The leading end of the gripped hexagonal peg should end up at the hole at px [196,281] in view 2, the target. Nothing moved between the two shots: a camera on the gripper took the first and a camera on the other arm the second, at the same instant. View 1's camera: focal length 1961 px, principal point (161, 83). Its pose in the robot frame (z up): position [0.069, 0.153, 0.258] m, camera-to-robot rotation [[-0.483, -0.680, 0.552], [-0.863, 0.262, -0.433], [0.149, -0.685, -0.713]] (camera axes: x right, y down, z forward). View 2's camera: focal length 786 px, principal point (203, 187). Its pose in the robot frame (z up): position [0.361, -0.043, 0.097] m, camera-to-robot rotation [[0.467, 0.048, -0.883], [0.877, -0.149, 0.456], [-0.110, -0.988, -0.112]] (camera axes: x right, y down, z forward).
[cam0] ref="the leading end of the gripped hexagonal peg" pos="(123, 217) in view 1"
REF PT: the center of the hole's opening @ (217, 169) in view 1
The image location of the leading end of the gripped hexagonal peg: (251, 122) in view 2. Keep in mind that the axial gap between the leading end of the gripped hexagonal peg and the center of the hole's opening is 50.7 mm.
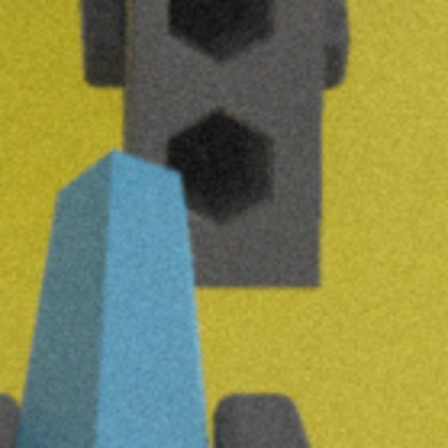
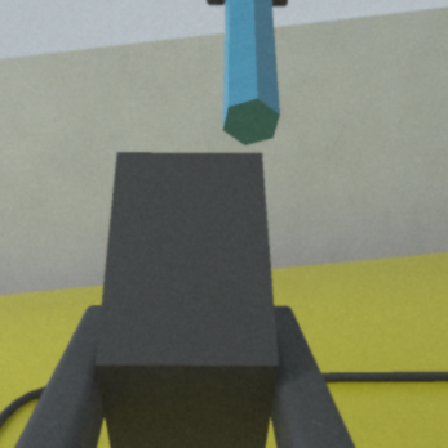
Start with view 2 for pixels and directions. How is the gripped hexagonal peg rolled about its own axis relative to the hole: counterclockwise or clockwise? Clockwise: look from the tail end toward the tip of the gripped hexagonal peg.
counterclockwise
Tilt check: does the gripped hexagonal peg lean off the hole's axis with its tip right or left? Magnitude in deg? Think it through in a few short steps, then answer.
Tip at (251, 122)
50 mm back along its center line: (248, 25)
If it were straight, that would be at (243, 12)
The difference has a component of 4.7 px right
At about 3.23 px/mm, that's 4.7 / 3.23 = 1.5 mm
Its tail end leans asin(1.5 / 50) = 2° that way, so its tip points left
Final answer: left, 2 degrees
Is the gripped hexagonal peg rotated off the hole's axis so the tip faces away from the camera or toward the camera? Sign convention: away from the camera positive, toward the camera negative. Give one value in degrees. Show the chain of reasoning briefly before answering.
Tip at (251, 122)
50 mm back along its center line: (248, 25)
If it were straight, that would be at (243, 12)
The difference has a component of 12.3 px away from the camera
At about 2.69 px/mm, that's 12.3 / 2.69 = 4.6 mm
Its tail end leans asin(4.6 / 50) = 5° that way, so its tip points toward the camera
Final answer: -5
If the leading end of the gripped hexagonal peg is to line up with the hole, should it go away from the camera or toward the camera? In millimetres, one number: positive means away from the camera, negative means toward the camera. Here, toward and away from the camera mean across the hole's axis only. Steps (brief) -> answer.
Tip at (251, 122), hole at (196, 281)
Gap along the axis ≈ 50.7 mm
Pushed straight in, it lands at (261, 277)
Its miss has a component of 2.1 px toward the camera
Scale that way ≈ 2.66 px/mm
Offset = 2.1 / 2.66 = 0.8 mm
Final answer: 0.8
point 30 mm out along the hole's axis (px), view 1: (235, 202)
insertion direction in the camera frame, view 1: [-0.05, -0.09, 0.99]
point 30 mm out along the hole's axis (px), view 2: (196, 183)
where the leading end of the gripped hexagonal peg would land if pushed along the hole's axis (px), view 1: (114, 158)
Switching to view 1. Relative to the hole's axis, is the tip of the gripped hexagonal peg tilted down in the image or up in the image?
up
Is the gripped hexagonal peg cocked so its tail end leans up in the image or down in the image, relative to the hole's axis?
down
